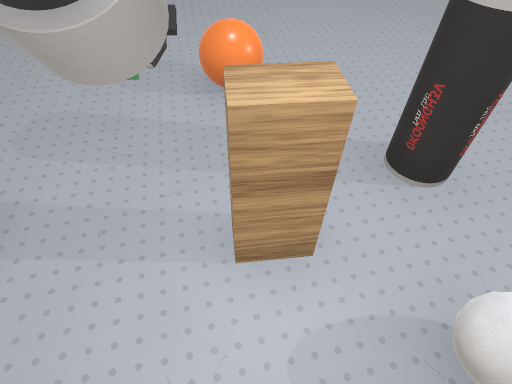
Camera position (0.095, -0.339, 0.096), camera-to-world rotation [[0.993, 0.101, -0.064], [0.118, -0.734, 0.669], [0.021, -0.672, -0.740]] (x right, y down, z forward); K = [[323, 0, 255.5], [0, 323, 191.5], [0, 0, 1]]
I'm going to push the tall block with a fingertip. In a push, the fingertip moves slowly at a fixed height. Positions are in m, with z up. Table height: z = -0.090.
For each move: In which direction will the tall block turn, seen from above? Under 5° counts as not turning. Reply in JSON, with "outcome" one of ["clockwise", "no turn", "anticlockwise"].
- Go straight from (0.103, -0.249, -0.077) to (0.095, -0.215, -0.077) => {"outcome": "no turn"}
